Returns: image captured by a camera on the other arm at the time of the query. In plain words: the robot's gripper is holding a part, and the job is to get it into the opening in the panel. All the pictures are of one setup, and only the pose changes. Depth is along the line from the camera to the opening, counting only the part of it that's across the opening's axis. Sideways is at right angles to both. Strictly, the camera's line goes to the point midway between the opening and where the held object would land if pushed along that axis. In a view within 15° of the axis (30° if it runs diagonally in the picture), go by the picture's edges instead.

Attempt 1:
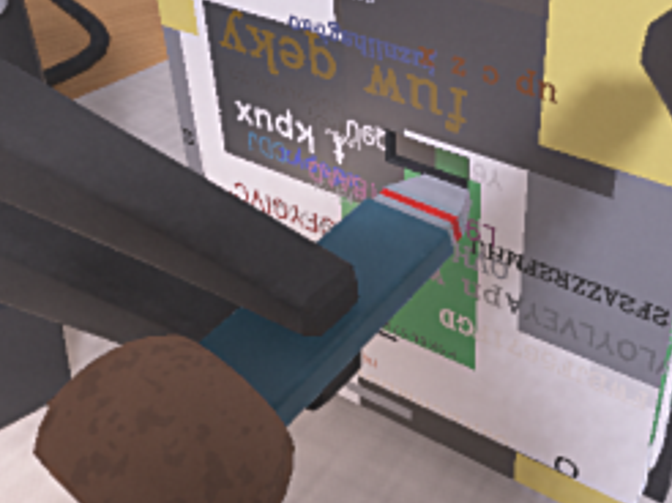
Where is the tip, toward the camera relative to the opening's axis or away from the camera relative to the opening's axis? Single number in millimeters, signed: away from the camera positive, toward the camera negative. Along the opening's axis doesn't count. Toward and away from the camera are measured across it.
-4.4
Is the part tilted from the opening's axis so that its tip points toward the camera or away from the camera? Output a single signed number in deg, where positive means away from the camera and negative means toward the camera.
-13
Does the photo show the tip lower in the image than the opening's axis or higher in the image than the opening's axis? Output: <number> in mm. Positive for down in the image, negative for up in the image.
5.6
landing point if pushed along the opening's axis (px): [464, 174]

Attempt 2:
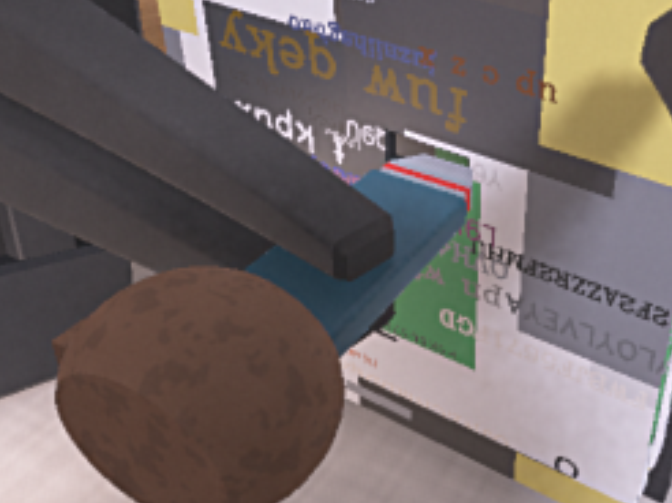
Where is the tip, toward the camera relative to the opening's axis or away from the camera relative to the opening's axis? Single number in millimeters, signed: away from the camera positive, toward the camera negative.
-4.7
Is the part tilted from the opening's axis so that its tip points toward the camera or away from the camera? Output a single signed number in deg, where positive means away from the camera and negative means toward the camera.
2
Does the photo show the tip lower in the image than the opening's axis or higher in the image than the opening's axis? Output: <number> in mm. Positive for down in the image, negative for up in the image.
3.2
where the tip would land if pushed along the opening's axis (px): [455, 162]

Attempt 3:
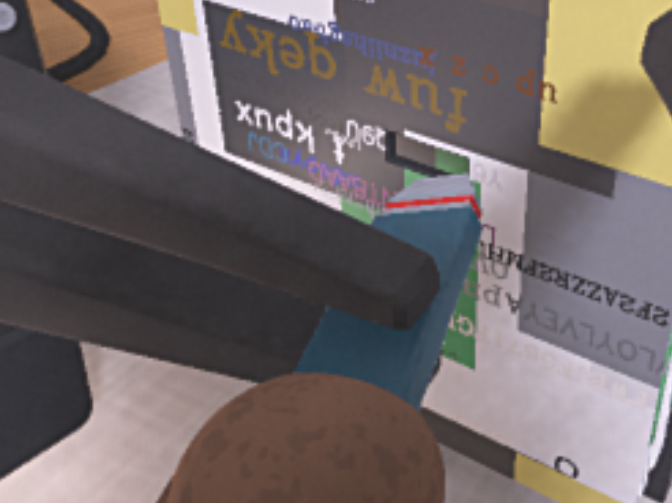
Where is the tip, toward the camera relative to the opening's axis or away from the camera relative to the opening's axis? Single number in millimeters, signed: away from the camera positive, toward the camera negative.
-3.8
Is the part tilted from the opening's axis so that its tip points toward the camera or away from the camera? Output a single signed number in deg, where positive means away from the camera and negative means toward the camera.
4
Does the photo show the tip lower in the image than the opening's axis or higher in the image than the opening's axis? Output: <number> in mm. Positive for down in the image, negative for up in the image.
4.7
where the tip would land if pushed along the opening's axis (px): [458, 171]

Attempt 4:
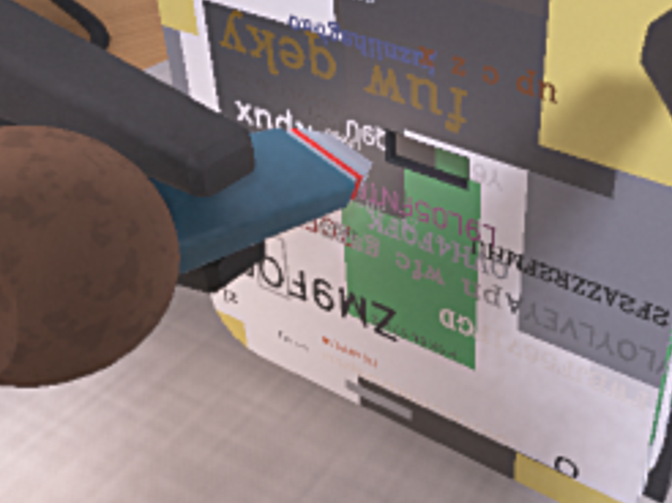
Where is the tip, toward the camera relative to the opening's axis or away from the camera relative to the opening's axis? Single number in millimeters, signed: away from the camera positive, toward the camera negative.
7.2
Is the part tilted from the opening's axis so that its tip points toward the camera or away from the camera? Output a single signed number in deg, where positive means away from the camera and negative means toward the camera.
11
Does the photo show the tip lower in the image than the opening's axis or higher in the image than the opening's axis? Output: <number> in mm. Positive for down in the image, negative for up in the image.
-7.6
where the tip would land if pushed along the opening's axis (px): [373, 139]

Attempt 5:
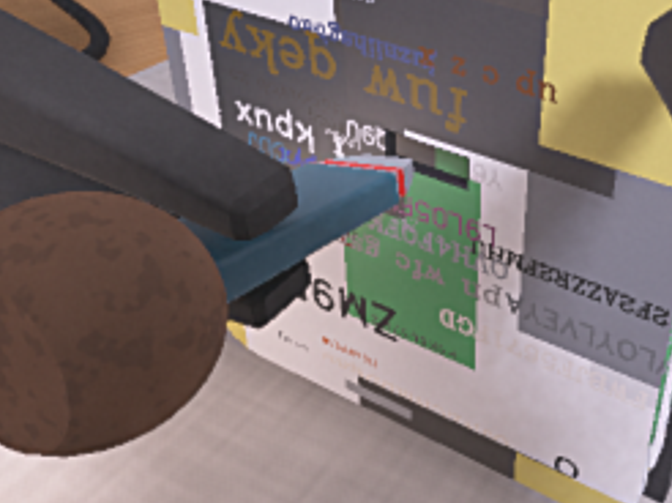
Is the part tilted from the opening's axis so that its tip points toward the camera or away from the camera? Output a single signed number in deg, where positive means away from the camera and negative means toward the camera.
7
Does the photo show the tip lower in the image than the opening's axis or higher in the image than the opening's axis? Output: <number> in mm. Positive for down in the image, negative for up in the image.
-2.7
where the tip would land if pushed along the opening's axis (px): [416, 145]

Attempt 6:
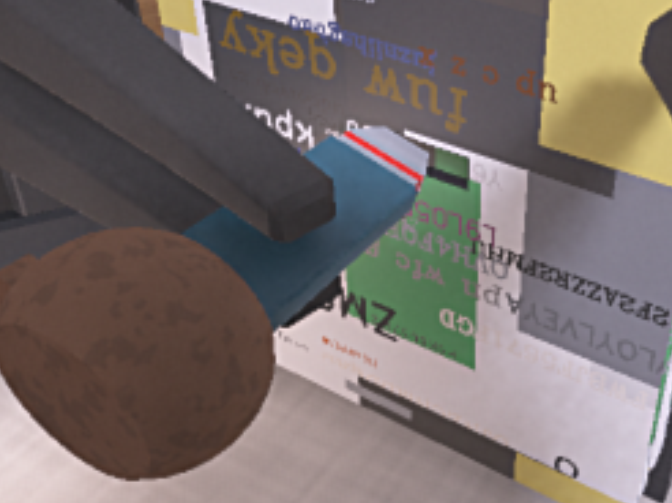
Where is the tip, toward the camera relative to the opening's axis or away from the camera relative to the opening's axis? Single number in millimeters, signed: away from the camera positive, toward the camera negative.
0.2
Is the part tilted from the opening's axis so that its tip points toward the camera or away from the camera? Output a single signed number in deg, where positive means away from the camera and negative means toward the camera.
1
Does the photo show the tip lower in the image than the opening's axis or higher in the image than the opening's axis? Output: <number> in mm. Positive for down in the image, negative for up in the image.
-3.7
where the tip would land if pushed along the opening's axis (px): [411, 141]

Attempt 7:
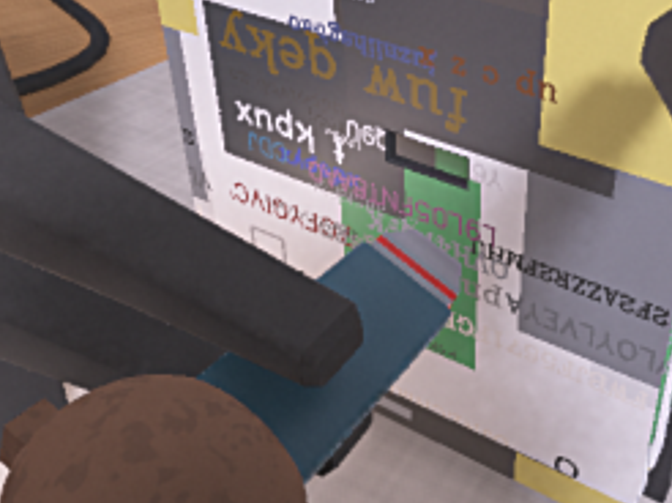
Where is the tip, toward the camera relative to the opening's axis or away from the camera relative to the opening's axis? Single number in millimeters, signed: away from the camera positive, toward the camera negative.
-0.3
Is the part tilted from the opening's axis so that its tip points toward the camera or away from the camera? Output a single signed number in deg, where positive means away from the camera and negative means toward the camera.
3
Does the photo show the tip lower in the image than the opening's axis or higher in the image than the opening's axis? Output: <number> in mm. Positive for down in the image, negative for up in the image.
11.8
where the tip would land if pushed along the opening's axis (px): [475, 214]

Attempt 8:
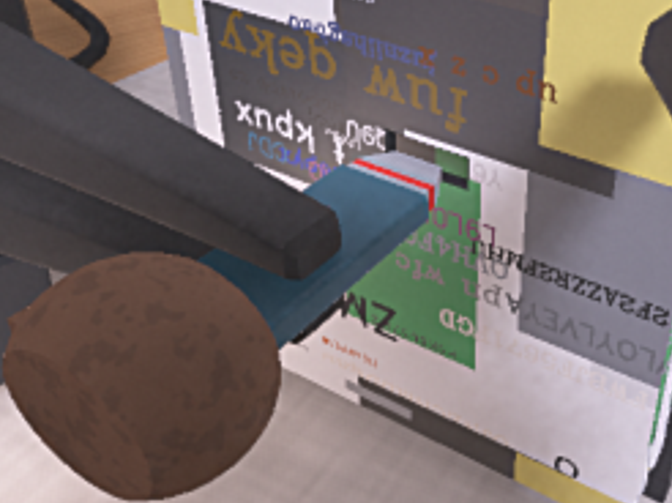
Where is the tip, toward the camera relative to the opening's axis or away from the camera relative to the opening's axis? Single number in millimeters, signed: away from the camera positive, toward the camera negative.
0.0
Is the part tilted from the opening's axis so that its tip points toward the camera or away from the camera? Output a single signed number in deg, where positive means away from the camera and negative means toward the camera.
0
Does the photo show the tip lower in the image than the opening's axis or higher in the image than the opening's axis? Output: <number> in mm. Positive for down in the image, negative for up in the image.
0.0
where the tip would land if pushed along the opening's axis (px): [426, 159]
